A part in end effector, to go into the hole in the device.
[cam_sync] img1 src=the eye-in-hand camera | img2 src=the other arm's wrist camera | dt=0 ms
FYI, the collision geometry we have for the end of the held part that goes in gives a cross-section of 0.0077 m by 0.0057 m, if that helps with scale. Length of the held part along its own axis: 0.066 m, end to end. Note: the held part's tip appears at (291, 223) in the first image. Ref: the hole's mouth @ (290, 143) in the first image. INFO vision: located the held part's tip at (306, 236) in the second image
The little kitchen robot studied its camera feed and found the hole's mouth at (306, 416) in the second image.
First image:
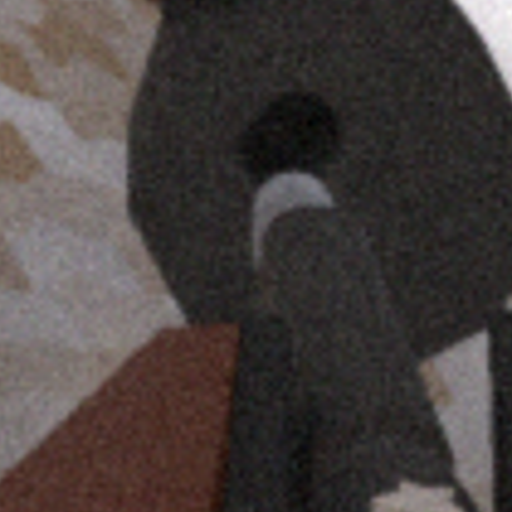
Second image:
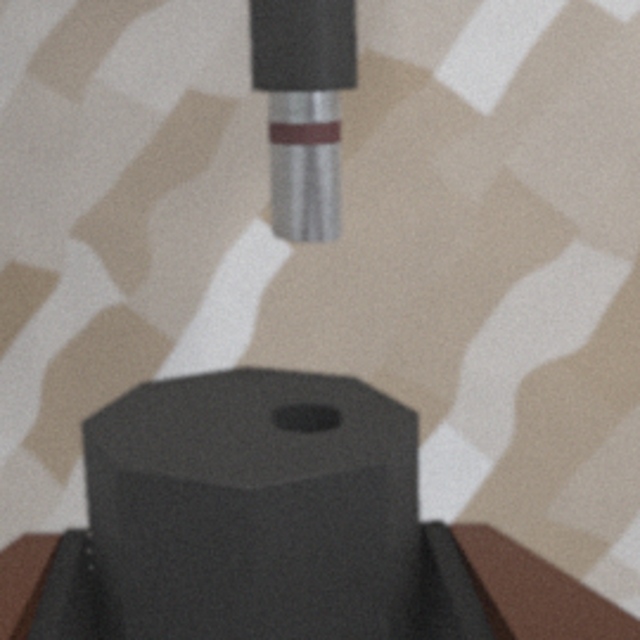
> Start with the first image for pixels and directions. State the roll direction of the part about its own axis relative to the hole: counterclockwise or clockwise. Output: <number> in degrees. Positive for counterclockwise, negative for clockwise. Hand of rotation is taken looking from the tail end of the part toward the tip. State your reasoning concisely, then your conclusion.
Across its tip, its midline runs from (252, 221) to (331, 224)
Matched to the hole, that would run from (261, 198) to (321, 247)
So it's rolled about 37° counterclockwise
=> 37
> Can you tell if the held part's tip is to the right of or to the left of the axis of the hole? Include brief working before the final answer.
Tip at (291, 223), hole at (290, 143)
Gap along the axis ≈ 18.1 mm
Pushed straight in, it lands at (273, 152)
Its miss has a component of 18.0 px left
Scale that way ≈ 12.5 px/mm
Offset = 18.0 / 12.5 = 1.4 mm
=> Left
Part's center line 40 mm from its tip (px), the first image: (359, 452)
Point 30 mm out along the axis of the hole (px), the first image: (325, 269)
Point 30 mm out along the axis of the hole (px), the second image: (298, 117)
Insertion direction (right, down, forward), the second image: [0.05, 0.98, 0.19]
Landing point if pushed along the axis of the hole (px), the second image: (311, 411)
